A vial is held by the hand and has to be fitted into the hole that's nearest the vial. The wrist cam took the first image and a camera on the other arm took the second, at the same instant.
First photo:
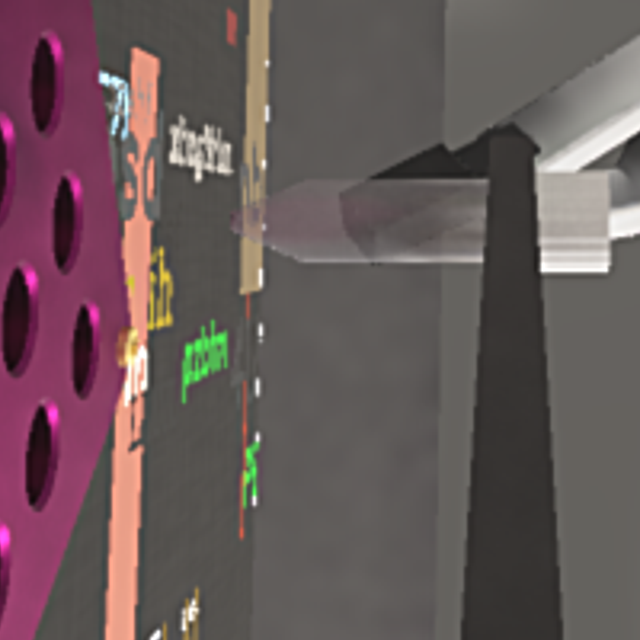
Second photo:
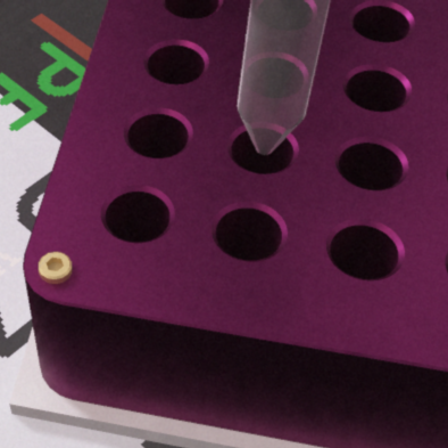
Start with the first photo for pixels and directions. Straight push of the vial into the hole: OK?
Yes. It's lined up and straight, so guide it straight in.
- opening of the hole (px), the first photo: (68, 222)
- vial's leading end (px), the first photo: (232, 221)
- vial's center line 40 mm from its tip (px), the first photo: (594, 221)
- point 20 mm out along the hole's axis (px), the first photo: (249, 222)
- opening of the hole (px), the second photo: (249, 230)
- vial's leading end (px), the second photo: (264, 148)
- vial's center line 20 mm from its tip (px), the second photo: (284, 32)
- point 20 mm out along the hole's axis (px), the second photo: (264, 139)
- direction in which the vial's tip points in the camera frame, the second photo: [0.03, 0.57, 0.82]
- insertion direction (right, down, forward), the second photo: [0.03, 0.57, 0.82]
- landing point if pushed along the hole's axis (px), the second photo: (250, 230)
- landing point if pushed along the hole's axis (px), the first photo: (67, 221)
